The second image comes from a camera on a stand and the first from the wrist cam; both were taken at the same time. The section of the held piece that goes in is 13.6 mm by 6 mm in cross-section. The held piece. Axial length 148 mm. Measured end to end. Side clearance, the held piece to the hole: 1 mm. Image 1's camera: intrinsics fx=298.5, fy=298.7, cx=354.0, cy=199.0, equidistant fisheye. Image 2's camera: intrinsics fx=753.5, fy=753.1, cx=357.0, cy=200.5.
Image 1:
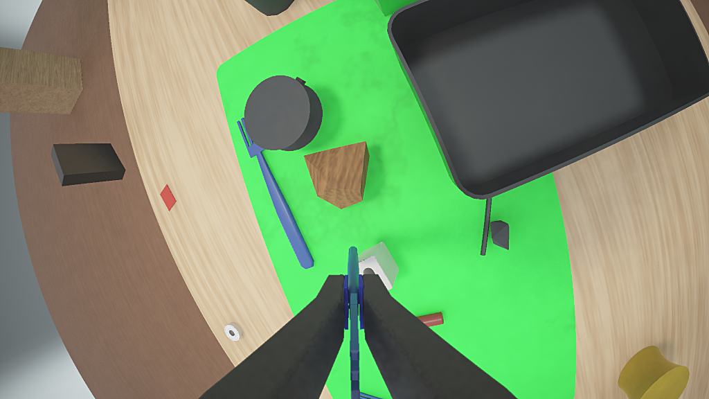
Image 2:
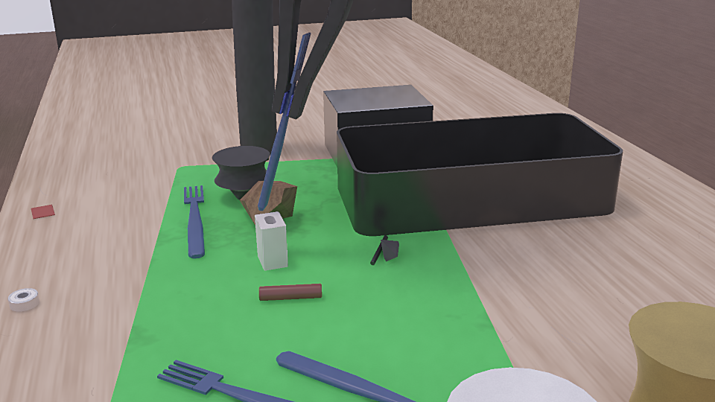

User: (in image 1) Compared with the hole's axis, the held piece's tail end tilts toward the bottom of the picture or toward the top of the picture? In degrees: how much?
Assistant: Up, 7°
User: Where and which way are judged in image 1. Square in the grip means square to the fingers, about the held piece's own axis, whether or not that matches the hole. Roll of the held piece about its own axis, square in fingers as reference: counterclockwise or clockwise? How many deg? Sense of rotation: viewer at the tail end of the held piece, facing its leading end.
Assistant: 0°
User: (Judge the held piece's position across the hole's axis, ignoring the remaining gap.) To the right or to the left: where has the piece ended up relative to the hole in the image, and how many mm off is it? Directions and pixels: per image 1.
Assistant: To the left, 12.9 mm
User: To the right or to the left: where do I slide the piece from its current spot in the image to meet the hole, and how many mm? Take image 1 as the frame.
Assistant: To the right, 12.9 mm
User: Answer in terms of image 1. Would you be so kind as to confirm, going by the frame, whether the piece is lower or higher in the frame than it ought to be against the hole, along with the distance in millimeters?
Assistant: Higher, 16.1 mm
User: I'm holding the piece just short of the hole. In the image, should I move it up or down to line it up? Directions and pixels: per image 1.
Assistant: down
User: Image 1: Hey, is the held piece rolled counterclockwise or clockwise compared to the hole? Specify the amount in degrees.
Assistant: Clockwise, 30°
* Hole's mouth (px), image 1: (371, 277)
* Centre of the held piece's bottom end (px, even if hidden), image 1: (353, 254)
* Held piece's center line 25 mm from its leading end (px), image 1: (353, 262)
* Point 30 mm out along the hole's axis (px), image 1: (360, 295)
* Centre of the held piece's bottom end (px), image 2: (261, 209)
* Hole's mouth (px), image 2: (270, 220)
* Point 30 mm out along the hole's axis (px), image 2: (267, 185)
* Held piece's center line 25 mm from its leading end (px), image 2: (268, 181)
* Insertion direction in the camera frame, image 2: [0.01, 0.91, 0.41]
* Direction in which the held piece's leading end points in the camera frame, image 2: [-0.28, 0.89, 0.35]
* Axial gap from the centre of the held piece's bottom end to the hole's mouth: 0.9 mm
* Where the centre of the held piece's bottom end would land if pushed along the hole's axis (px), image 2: (261, 210)
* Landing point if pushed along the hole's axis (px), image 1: (353, 254)
